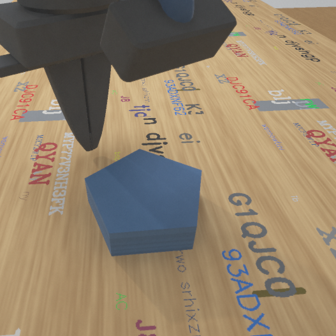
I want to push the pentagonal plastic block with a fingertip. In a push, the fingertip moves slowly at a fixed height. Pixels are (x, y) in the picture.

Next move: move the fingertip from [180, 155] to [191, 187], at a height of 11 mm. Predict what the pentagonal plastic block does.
It slides, and turns clockwise by about 20° (seen from above).
